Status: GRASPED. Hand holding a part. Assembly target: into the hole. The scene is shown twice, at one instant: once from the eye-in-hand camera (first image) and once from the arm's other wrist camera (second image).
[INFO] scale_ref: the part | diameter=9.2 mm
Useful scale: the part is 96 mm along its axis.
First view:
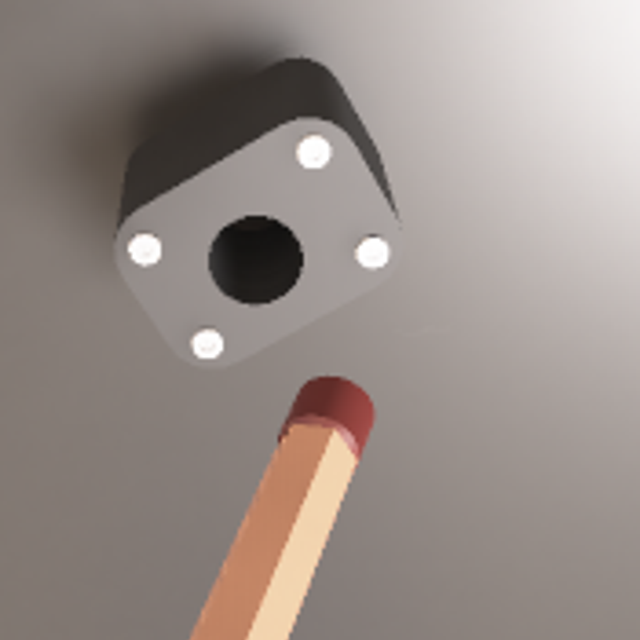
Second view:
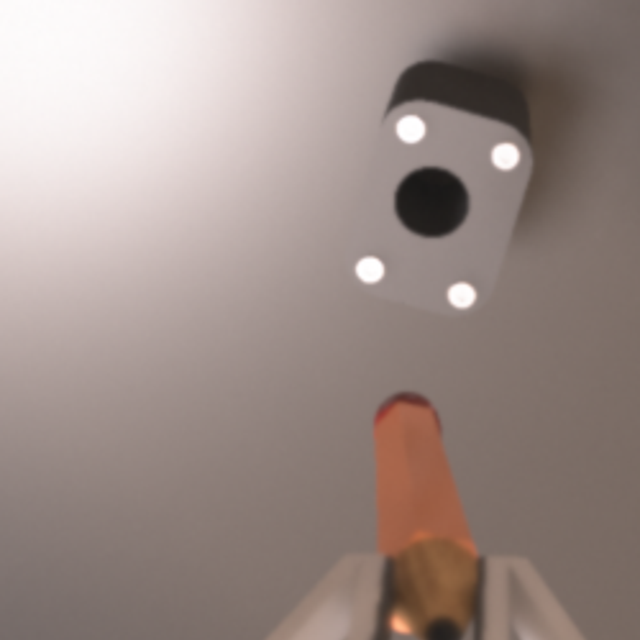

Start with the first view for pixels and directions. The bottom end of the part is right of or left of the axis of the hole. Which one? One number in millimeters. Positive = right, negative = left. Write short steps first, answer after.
Leading end at (337, 404), hole at (255, 260)
Gap along the axis ≈ 63.8 mm
Pushed straight in, it lands at (307, 210)
Its miss has a component of 56.9 px right
Scale that way ≈ 6.74 px/mm
Offset = 56.9 / 6.74 = 8.4 mm
Answer: 8.4

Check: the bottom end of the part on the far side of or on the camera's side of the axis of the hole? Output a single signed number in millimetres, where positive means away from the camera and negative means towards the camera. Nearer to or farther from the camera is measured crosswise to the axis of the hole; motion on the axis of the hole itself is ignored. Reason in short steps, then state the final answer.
The first view: leading end at (337, 404), hole at (255, 260)
The second view: leading end at (406, 423), hole at (431, 202)
Let g be the gap along the axis, d the offset away from the first view's camera, and s the offset to the right in the first view
s ≈ 8.4 mm
In the first view it looks 16.7 mm out along the axis: 0.37 g + 0.93 d - 0.04 s = 16.7
In the second view it looks 31.4 mm out along the axis: 0.33 g - 0.48 d + 0.81 s = 31.4
Solving: g = 64.1 mm, d = -7.2 mm
Answer: -7.2

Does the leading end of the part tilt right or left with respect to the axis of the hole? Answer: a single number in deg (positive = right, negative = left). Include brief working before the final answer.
Leading end at (337, 404)
30 mm back along its center line: (263, 578)
If it were straight, that would be at (358, 543)
The difference has a component of 98.0 px left
At about 10.2 px/mm, that's 98.0 / 10.2 = 9.6 mm
Its rear end leans asin(9.6 / 30) = 19° that way, so its leading end points right
Answer: 19

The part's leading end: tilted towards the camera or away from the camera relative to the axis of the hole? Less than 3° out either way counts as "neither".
towards
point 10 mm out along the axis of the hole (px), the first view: (257, 286)
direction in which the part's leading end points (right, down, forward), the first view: [0.30, -0.62, 0.73]
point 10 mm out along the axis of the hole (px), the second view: (428, 221)
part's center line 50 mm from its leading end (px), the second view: (420, 502)
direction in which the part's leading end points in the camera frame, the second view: [-0.09, 0.03, 1.00]
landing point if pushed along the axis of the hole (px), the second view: (431, 257)
